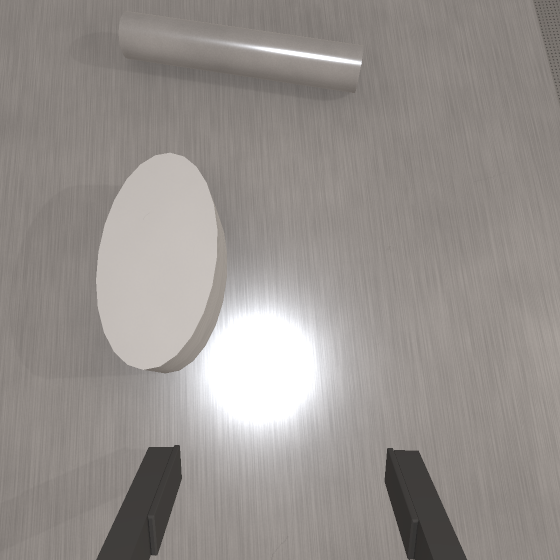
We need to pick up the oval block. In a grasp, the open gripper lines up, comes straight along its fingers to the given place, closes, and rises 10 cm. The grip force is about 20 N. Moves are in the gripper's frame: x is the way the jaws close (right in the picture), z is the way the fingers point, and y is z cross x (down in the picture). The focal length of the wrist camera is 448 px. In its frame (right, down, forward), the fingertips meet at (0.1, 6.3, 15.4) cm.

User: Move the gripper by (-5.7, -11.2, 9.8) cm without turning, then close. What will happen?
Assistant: The fingers miss it, and close on air.
